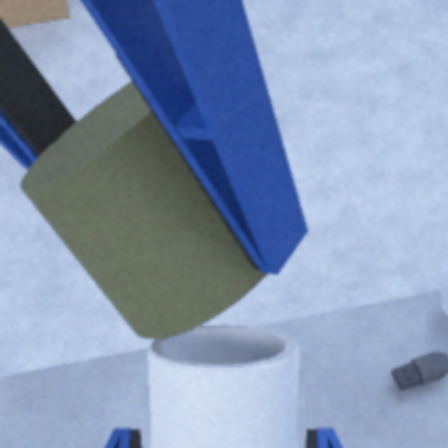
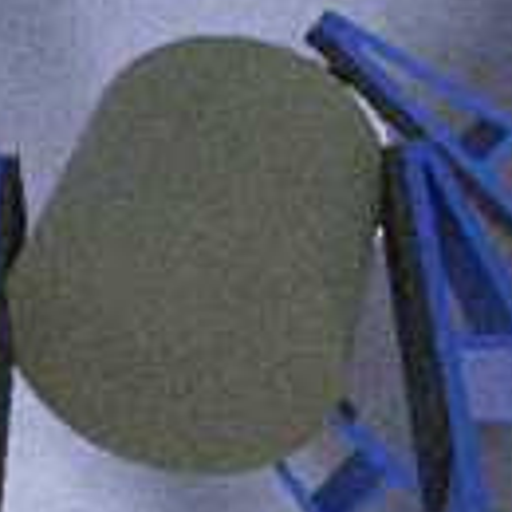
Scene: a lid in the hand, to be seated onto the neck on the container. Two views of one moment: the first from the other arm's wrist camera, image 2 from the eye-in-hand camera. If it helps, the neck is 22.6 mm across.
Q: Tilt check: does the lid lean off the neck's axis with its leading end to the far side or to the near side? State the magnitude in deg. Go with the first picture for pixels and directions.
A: 13 degrees to the far side
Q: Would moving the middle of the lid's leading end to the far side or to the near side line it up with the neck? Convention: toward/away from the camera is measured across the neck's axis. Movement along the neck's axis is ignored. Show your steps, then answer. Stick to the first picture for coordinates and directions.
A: Leading end at [209, 275], neck at [223, 344]
Gap along the axis ≈ 9.2 mm
Pushed straight on, it lands at [210, 335]
Its miss has a component of 8.9 px to the far side
Scale that way ≈ 1.91 px/mm
Offset = 8.9 / 1.91 = 4.7 mm
=> Near side
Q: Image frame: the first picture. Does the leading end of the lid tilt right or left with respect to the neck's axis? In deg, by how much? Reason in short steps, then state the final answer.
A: Leading end at [209, 275]
20 mm back along its center line: [130, 161]
If it were straight, that would be at [208, 131]
The difference has a component of 77.4 px left
At about 7.25 px/mm, that's 77.4 / 7.25 = 10.7 mm
Its rear end leans asin(10.7 / 20) = 32° that way, so its leading end points right
=> 32 degrees right
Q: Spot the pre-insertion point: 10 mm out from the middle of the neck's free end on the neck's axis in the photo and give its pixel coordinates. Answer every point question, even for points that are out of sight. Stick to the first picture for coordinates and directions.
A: [223, 277]
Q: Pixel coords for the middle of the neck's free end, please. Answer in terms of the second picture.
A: [281, 180]
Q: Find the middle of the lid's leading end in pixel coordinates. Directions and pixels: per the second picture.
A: [235, 167]
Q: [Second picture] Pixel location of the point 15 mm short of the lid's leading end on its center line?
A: [201, 263]
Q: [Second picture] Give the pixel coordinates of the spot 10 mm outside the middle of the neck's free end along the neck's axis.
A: [287, 184]
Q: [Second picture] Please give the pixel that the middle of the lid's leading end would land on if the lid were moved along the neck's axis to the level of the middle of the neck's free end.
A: [233, 164]
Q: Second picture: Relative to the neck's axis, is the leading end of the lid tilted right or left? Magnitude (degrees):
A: 12 degrees right
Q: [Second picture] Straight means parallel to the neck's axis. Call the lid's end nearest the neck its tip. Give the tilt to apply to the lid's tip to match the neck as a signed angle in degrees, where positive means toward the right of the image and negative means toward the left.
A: -12°
